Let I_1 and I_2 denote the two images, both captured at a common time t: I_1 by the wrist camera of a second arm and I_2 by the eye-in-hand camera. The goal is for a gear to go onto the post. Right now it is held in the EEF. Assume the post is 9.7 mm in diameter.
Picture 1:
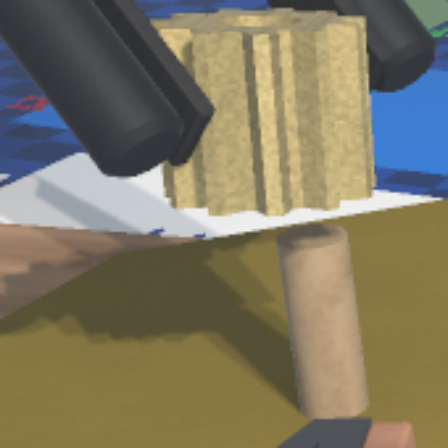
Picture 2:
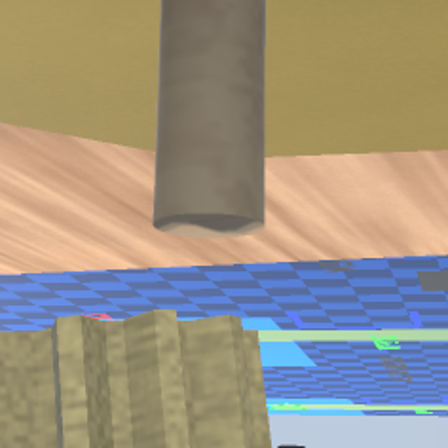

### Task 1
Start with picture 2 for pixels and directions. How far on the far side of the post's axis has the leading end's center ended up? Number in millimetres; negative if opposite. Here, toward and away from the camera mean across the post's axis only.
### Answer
3.9
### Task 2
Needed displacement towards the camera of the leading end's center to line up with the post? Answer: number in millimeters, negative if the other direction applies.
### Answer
3.9
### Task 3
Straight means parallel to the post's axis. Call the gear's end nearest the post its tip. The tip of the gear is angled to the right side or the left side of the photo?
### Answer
It is angled to the left side.
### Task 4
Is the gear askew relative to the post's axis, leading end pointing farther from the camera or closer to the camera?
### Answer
Farther
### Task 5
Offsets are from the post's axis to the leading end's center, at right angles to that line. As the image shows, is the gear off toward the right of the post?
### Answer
No
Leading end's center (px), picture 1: (272, 193)
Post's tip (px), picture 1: (311, 236)
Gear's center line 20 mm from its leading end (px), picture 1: (260, 43)
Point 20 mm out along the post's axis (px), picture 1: (292, 99)
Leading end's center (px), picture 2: (102, 346)
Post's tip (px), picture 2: (208, 226)
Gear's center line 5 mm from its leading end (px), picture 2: (106, 406)
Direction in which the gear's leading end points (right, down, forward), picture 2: [-0.10, -0.90, 0.43]
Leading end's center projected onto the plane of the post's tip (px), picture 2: (108, 232)
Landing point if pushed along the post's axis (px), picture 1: (282, 262)
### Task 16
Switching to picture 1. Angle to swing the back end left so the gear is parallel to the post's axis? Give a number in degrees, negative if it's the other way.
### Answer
3
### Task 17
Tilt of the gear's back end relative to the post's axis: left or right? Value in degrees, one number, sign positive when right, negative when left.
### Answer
3
